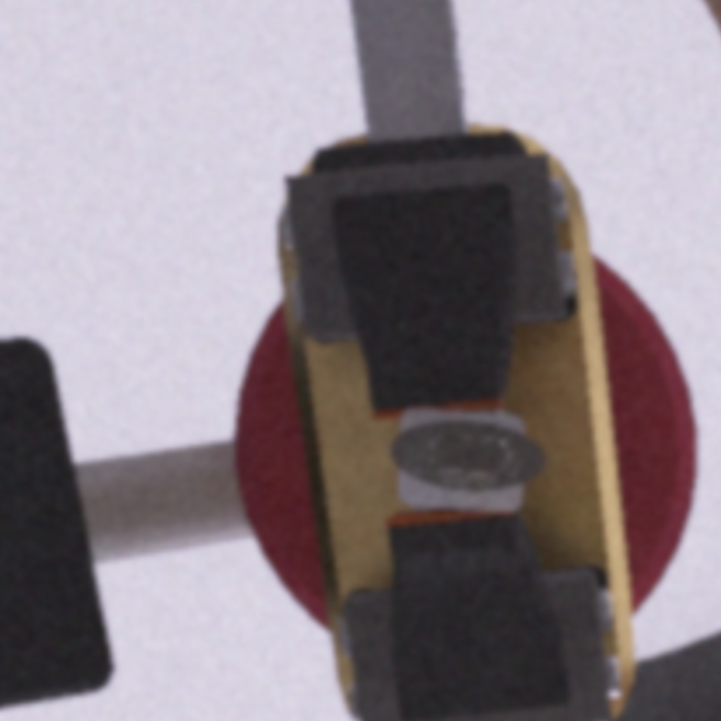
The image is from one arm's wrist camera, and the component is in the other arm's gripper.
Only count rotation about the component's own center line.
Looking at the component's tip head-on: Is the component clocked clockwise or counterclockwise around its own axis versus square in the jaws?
clockwise
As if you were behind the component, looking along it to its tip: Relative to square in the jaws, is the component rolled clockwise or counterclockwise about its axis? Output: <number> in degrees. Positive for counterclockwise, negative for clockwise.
9
